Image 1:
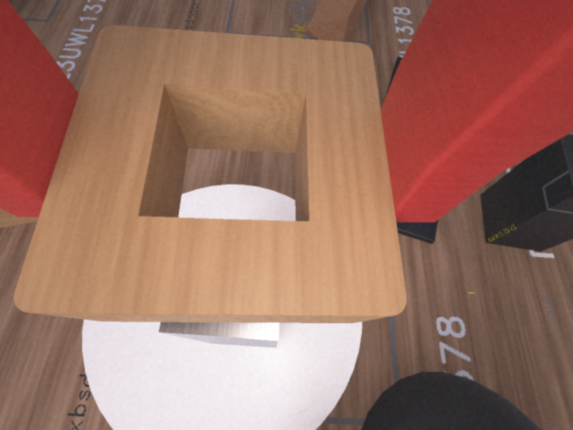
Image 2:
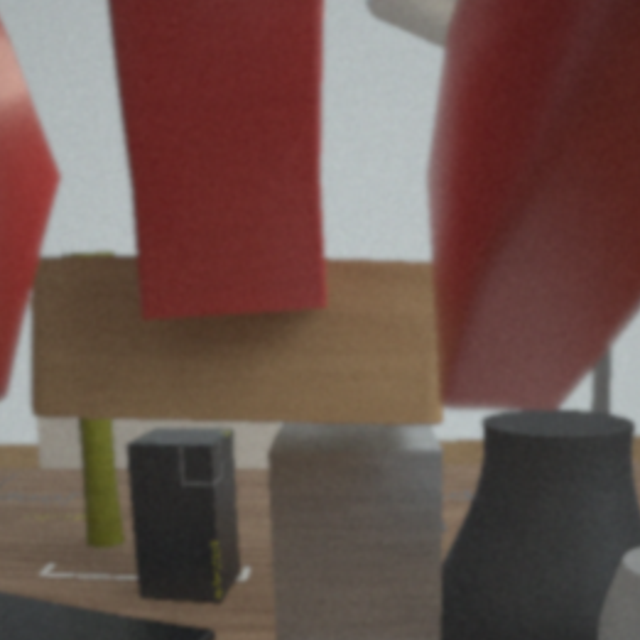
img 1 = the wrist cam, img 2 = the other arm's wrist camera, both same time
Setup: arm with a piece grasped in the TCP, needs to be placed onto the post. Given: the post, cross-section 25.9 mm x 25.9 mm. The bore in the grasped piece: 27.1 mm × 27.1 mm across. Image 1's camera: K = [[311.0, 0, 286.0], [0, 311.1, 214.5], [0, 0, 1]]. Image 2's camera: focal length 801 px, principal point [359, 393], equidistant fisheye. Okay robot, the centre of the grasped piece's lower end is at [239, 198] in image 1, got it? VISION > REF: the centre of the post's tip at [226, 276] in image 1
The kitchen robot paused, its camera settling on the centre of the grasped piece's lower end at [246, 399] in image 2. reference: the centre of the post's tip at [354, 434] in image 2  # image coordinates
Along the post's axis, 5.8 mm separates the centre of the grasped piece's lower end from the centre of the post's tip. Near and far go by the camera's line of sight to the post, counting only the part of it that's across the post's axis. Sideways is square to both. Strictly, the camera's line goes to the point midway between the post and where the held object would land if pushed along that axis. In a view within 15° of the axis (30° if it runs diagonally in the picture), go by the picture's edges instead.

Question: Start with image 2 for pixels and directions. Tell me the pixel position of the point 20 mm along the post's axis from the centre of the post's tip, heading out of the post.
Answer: [353, 311]
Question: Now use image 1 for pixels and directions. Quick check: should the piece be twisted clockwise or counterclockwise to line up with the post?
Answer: clockwise
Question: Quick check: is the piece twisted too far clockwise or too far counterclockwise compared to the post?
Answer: counterclockwise
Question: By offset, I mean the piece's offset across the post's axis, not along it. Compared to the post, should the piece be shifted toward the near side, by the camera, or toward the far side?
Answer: Toward the near side, 15.4 mm.
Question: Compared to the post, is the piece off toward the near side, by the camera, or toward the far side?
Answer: Toward the far side, 15.4 mm.
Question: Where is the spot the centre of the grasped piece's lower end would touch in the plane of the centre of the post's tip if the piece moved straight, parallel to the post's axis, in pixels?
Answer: [241, 209]
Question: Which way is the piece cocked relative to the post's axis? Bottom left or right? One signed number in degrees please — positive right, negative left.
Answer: -1
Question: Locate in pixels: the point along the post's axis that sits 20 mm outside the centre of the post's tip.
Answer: [210, 250]
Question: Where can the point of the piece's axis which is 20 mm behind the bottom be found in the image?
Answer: [232, 151]
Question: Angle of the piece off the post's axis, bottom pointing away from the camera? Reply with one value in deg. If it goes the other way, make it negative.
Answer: 3
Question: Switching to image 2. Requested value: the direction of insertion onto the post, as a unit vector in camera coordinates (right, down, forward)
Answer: [0.01, 0.99, 0.14]
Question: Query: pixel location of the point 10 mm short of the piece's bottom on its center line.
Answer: [247, 338]
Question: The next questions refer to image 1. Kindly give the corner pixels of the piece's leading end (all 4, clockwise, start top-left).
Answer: [139, 99], [346, 111], [364, 323], [88, 321]
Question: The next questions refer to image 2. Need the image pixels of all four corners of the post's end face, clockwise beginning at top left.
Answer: [282, 421], [426, 419], [442, 449], [267, 452]
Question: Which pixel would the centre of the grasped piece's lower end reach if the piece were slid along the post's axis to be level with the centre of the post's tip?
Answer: [248, 434]
